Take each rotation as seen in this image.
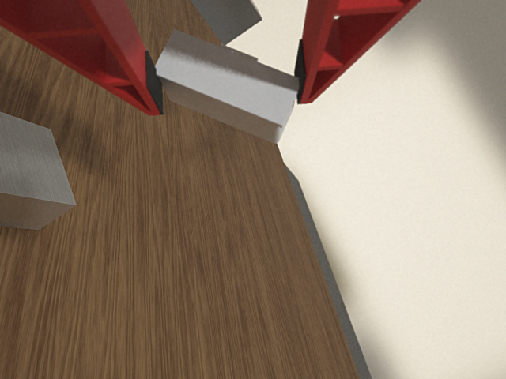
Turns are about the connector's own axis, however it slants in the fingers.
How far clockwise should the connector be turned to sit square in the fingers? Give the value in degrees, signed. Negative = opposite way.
-28

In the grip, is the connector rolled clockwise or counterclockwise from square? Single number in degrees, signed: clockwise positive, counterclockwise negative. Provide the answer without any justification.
28
